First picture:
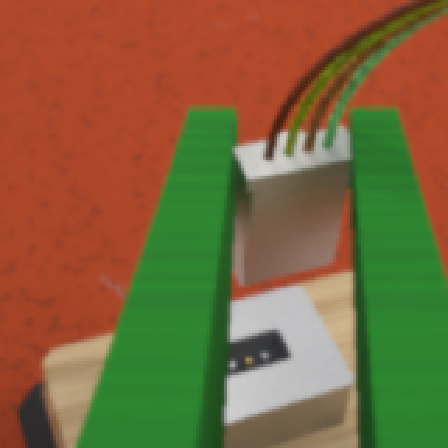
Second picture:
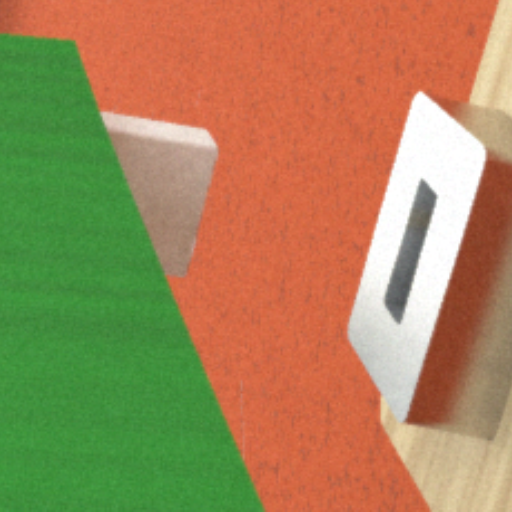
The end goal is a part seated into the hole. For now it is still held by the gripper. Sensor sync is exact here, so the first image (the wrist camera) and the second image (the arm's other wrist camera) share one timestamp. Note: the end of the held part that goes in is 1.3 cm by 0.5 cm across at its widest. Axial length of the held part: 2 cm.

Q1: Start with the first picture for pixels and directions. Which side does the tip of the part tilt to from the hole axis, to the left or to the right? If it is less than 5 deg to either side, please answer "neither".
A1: neither
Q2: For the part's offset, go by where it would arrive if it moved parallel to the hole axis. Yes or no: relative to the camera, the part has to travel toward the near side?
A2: No
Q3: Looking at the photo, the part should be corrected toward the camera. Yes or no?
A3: No
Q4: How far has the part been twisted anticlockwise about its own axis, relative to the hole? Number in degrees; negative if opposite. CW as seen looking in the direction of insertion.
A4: -1.6
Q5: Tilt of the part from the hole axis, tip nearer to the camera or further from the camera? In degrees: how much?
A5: 3.5 deg further
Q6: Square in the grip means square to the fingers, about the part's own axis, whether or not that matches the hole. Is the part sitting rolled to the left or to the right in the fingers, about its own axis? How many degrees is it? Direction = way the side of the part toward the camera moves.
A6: 22.3 deg right
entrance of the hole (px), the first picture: (241, 355)
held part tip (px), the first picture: (280, 261)
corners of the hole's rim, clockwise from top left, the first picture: (189, 352), (277, 328), (293, 358), (203, 384)
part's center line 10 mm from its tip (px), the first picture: (289, 207)
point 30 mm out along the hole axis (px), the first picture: (260, 199)
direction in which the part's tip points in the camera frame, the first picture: [-0.12, 0.80, 0.59]
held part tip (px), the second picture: (197, 203)
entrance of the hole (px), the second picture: (410, 250)
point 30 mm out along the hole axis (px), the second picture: (111, 188)
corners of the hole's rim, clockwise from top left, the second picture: (420, 174), (439, 194), (399, 328), (382, 302)
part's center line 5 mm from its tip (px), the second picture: (145, 195)
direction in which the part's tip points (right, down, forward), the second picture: [0.97, 0.18, 0.14]
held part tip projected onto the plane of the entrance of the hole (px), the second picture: (430, 251)
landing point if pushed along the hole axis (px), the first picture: (264, 376)
